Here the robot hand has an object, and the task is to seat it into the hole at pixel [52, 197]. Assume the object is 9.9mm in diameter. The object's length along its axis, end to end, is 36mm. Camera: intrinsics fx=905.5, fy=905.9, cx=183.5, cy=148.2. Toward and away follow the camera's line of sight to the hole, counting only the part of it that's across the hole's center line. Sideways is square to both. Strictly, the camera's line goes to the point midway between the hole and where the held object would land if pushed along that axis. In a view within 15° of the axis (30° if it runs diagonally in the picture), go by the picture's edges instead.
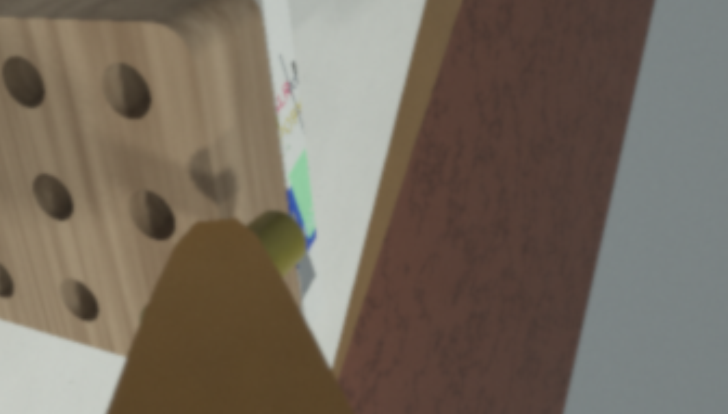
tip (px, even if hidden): (281, 236)
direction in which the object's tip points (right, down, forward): [0.52, -0.30, 0.80]
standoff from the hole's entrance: 2.3 mm
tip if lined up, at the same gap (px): (45, 202)
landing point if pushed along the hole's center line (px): (288, 228)

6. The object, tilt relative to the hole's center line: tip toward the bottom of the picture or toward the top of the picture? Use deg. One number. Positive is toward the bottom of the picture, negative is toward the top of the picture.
4.1

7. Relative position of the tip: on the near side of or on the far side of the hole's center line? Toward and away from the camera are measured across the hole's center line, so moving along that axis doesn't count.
near side

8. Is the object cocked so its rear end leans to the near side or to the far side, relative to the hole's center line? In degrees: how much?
near side, 7.7°

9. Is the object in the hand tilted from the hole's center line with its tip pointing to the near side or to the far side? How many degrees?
far side, 7.7°
